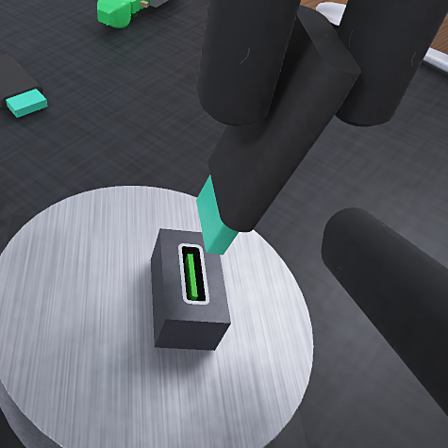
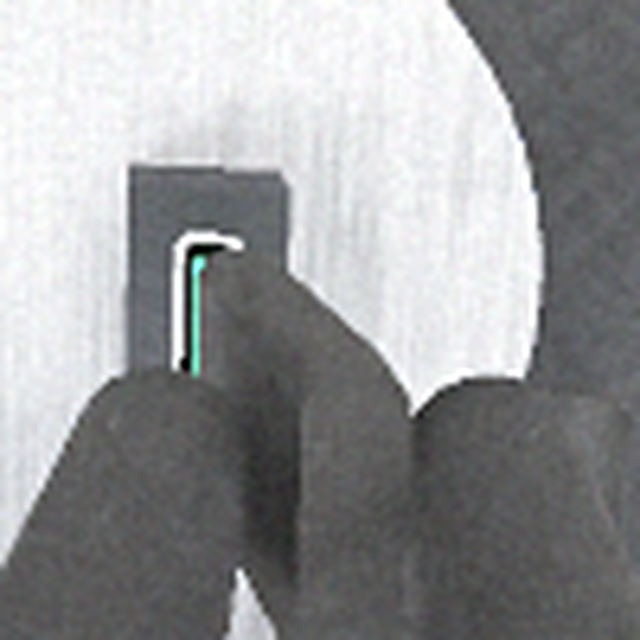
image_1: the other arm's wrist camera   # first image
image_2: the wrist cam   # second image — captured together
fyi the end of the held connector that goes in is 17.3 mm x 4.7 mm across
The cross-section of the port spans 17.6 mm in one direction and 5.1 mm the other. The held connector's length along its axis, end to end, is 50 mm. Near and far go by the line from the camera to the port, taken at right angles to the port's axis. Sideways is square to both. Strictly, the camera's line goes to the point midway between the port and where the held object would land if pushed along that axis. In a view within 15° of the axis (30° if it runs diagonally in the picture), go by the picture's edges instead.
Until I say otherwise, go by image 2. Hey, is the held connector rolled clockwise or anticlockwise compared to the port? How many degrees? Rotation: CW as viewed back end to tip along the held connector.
2° anticlockwise
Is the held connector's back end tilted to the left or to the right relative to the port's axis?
right
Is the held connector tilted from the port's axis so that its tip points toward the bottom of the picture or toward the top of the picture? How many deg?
0°
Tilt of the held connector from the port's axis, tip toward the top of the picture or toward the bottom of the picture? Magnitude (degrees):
0°
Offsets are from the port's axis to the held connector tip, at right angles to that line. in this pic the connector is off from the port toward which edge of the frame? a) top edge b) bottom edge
a
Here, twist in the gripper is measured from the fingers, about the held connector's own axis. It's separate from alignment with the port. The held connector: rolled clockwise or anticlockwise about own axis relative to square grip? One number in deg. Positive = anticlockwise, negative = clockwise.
0
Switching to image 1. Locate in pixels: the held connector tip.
[209, 226]
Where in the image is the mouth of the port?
[193, 272]
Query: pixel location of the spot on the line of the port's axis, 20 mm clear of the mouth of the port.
[214, 222]
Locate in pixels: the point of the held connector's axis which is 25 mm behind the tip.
[256, 148]
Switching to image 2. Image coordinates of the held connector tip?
[214, 347]
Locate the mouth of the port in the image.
[205, 326]
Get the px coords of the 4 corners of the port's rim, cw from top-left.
[184, 242], [233, 244], [226, 407], [179, 406]
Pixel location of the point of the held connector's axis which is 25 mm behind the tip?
[271, 423]
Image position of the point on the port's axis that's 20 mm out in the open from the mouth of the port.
[216, 378]
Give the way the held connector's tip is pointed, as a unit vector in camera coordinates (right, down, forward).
[-0.24, -0.30, 0.92]
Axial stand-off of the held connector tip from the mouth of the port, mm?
16.4 mm
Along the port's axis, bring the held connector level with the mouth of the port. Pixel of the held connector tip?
[206, 308]
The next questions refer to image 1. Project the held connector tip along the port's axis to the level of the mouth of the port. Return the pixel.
[192, 266]
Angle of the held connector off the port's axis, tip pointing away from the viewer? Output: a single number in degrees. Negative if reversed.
-3
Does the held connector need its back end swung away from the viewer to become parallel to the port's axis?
no
